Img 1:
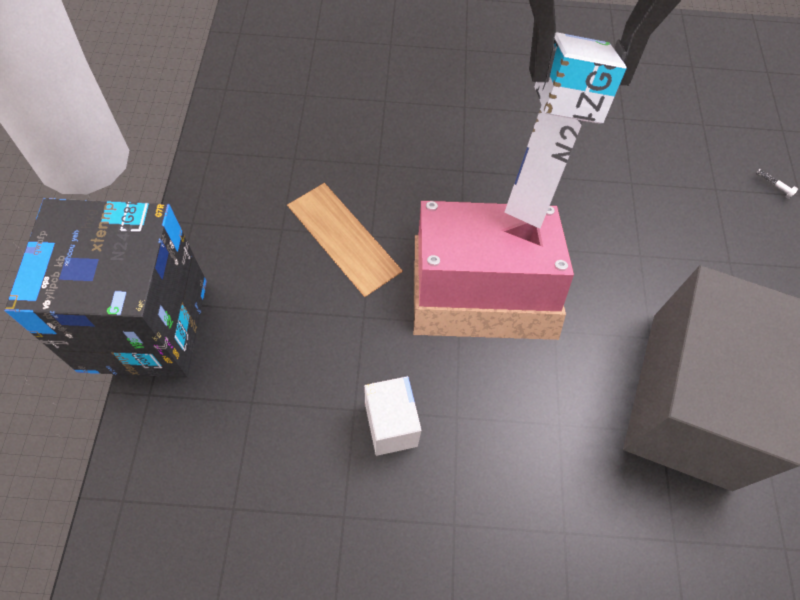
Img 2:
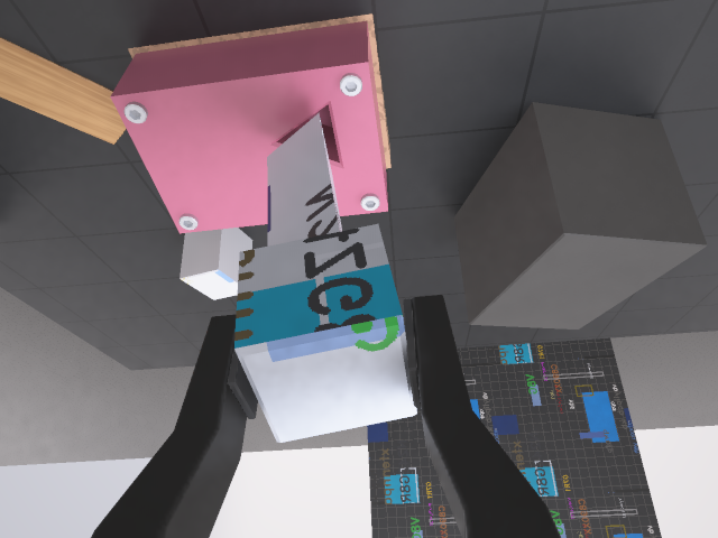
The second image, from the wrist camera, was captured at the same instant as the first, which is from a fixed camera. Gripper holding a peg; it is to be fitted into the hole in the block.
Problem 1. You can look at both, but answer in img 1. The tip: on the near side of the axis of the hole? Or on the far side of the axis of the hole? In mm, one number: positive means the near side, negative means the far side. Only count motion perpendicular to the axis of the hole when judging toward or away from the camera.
-2

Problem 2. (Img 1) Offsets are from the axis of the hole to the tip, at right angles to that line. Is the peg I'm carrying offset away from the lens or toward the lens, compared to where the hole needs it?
It's offset away from the lens.

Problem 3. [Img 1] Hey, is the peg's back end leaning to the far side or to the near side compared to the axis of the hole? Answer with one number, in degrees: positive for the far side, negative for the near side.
+7

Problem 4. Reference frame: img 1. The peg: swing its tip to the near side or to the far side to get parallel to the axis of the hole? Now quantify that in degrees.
7° to the far side

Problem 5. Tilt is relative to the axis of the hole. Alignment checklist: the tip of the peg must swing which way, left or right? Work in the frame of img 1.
right

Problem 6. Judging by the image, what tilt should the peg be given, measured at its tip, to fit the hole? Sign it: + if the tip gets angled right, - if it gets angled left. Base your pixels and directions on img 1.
6°
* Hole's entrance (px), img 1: (526, 231)
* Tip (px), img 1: (526, 215)
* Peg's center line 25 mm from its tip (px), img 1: (541, 173)
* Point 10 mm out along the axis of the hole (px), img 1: (530, 216)
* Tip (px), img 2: (306, 148)
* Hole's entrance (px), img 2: (314, 139)
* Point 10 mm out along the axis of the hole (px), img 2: (312, 158)
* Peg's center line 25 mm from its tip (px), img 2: (311, 195)
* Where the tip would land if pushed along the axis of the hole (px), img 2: (308, 132)
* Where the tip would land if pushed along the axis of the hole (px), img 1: (523, 228)

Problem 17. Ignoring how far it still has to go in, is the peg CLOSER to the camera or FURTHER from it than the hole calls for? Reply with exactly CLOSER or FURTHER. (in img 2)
CLOSER

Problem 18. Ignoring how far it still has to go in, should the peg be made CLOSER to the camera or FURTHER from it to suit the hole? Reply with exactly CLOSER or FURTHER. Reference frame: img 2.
FURTHER

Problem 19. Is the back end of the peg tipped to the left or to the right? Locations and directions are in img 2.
right

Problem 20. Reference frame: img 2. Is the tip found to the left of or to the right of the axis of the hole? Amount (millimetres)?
2 mm left

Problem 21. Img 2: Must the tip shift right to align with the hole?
Yes
